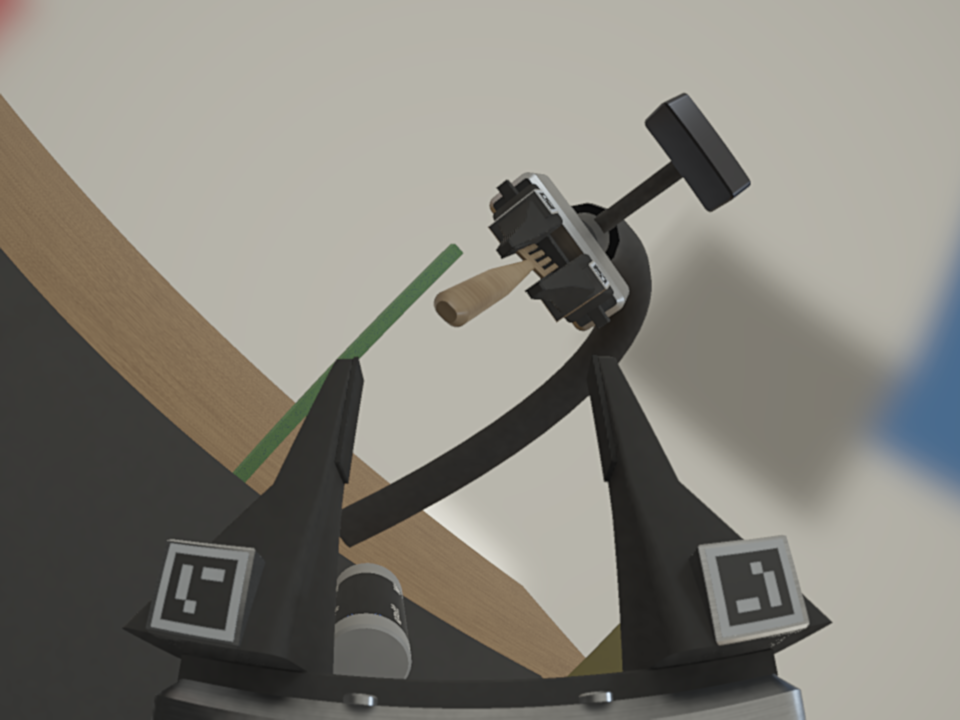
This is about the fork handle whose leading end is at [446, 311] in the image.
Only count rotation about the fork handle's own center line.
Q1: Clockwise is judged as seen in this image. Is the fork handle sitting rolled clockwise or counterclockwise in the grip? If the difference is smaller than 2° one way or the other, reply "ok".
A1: counterclockwise
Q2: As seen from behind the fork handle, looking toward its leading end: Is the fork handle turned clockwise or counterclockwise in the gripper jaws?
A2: clockwise
